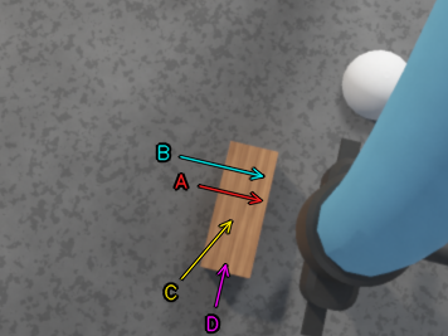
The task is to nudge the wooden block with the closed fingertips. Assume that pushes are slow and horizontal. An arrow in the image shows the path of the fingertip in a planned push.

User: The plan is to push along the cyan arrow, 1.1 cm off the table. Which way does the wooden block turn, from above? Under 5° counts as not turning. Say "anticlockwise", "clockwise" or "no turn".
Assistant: clockwise
